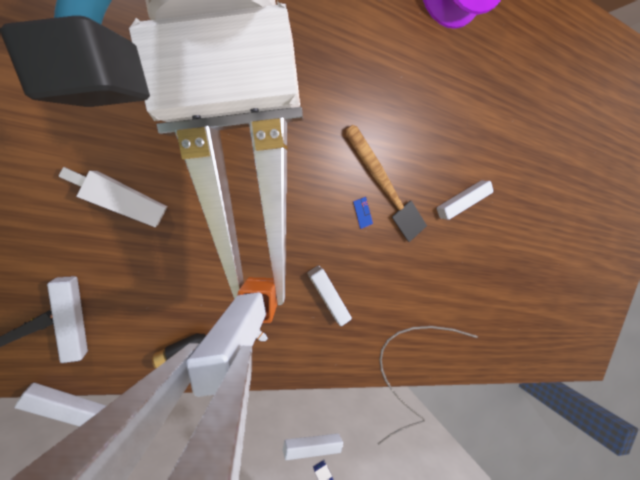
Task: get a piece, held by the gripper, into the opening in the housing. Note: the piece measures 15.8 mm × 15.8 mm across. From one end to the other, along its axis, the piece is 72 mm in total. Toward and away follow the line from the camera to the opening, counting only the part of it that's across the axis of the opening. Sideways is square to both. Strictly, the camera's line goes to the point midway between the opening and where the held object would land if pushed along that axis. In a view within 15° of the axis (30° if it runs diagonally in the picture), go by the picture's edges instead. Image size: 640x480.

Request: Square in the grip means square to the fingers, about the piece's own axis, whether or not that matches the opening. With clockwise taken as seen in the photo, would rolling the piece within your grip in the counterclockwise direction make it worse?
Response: Yes
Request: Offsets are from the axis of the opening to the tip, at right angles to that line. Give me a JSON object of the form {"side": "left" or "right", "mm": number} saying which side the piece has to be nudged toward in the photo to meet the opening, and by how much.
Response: {"side": "right", "mm": 2}
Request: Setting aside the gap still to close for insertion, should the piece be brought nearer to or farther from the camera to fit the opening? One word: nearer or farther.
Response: farther
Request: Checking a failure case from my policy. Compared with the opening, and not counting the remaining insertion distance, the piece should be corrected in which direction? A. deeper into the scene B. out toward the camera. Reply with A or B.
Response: A
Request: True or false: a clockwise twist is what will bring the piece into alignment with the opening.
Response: True
